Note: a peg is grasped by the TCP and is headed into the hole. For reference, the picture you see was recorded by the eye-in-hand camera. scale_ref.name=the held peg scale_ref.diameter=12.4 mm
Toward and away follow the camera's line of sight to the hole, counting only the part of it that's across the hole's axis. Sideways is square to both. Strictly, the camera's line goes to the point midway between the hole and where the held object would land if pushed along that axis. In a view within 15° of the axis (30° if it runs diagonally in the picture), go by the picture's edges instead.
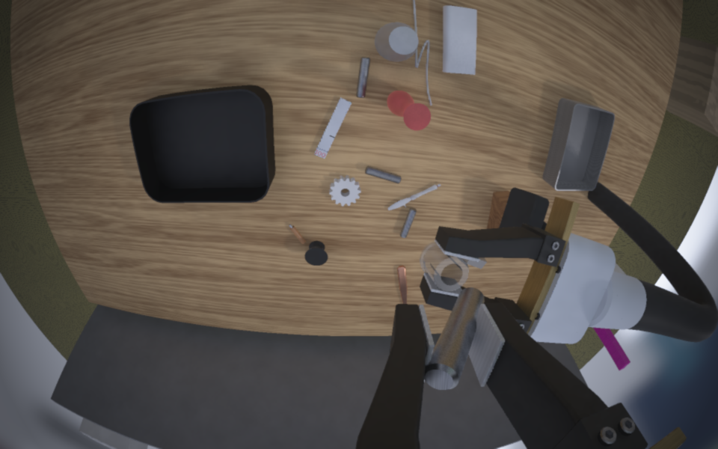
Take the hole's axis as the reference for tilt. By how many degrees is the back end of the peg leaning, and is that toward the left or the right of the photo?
27°, toward the left.

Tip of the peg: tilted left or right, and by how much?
Right by 27°
